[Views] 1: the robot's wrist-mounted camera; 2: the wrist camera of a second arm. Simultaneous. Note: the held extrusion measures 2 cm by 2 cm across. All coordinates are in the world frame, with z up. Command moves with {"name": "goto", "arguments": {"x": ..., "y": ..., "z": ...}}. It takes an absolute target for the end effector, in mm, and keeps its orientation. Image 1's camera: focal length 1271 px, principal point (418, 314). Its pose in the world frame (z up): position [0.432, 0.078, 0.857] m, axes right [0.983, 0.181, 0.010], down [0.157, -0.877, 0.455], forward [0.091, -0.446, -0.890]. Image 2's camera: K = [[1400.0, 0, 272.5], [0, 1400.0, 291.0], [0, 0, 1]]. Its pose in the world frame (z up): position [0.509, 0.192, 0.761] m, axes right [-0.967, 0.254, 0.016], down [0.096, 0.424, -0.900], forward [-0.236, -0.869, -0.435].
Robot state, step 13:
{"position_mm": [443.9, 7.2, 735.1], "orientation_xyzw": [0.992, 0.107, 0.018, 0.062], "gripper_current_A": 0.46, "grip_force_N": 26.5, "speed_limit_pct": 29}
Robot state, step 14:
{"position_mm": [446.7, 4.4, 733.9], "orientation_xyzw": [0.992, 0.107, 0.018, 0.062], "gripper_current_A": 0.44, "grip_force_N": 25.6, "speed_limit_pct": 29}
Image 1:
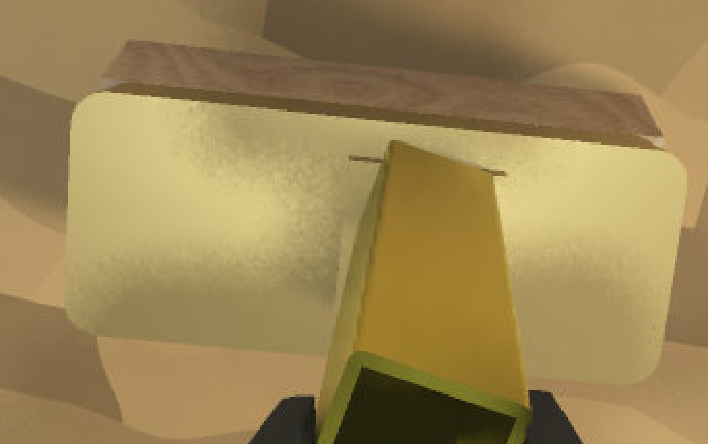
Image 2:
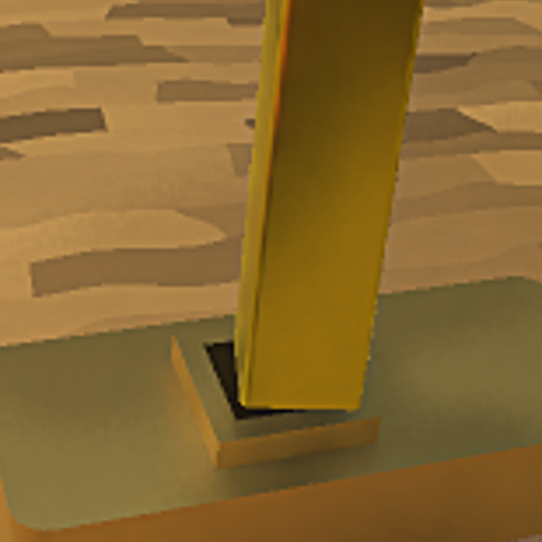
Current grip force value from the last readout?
25.6 N
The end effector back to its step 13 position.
{"name": "goto", "arguments": {"x": 443.9, "y": 7.2, "z": 735.1}}
